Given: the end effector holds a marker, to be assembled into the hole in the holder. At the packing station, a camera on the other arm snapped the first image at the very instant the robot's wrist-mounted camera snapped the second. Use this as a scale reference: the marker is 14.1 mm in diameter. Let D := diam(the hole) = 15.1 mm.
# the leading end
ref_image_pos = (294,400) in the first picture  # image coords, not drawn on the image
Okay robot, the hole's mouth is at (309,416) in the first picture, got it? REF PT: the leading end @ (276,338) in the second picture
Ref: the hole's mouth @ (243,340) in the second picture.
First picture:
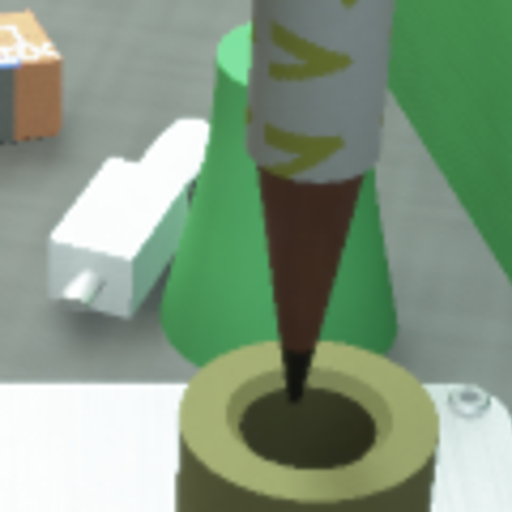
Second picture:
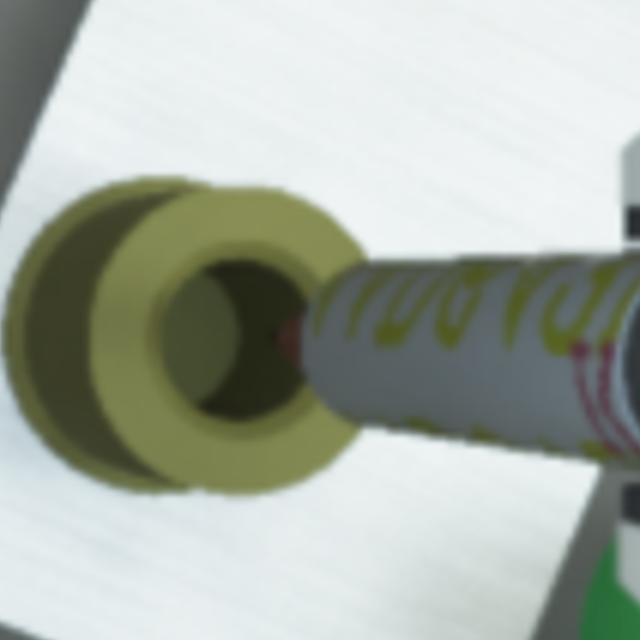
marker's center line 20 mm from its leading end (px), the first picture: (304,251)
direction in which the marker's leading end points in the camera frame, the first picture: [-0.09, 0.89, 0.45]
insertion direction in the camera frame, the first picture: [-0.09, 0.89, 0.45]
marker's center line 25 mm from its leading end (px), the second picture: (355,342)
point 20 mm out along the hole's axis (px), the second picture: (304,344)
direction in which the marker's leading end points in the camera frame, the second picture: [-0.28, 0.00, 0.96]
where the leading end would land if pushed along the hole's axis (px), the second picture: (276,338)
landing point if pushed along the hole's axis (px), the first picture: (294,401)

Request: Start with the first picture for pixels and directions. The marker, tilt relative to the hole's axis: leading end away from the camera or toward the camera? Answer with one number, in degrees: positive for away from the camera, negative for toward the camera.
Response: 0

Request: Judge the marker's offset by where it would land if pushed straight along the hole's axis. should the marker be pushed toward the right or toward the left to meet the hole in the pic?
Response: toward the right

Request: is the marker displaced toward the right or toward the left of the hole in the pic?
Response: toward the left

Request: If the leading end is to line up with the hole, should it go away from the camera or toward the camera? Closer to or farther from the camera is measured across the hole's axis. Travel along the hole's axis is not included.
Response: toward
